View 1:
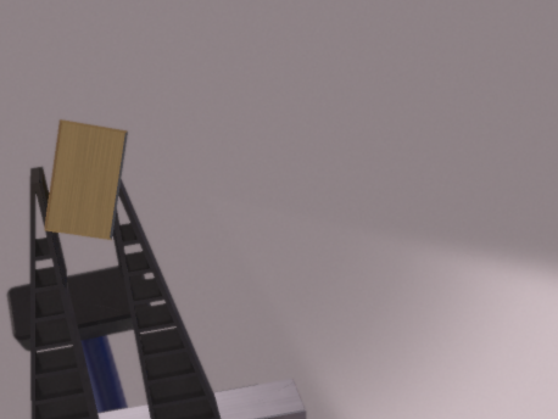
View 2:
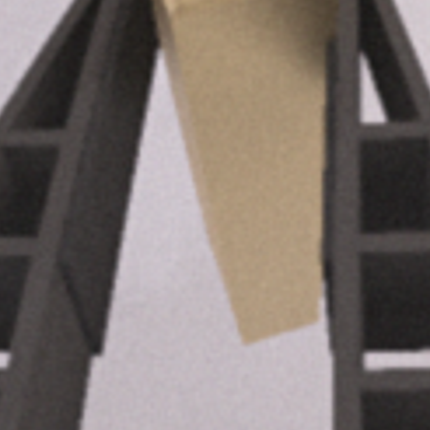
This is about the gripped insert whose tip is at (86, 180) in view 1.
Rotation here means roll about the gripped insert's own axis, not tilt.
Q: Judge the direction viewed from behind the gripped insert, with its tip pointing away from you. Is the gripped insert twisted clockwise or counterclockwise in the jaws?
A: Counterclockwise
